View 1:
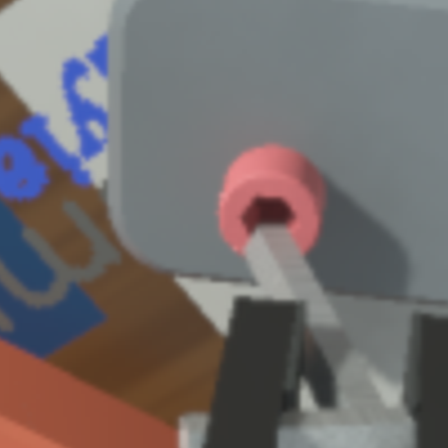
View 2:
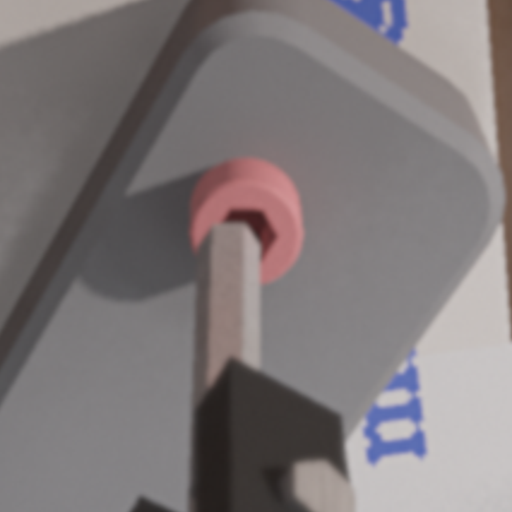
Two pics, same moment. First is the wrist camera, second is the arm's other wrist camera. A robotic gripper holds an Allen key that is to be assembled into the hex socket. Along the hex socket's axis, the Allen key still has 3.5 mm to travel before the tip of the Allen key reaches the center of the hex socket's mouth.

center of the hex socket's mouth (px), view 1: (269,220)
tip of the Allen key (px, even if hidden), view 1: (270,249)
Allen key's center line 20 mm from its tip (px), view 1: (305,316)
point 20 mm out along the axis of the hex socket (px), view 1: (253,305)
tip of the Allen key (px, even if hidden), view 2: (228,242)
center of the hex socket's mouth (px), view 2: (246,235)
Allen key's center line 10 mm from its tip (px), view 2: (227,304)
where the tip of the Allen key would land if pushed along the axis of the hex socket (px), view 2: (228,230)
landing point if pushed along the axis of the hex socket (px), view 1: (273,235)
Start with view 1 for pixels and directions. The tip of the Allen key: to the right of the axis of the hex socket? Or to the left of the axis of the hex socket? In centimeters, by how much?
0.1 cm right
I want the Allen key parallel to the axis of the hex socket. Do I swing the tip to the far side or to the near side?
near side
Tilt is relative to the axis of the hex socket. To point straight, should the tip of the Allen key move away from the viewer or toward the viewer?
toward
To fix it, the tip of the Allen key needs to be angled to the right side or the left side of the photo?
It needs to be angled to the right side.
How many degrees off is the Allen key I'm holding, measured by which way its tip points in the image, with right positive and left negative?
-15°
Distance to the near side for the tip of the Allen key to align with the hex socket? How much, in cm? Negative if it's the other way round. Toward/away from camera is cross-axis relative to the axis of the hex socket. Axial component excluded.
+0.2
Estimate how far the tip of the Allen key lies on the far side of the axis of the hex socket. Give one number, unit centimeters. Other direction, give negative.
+0.2
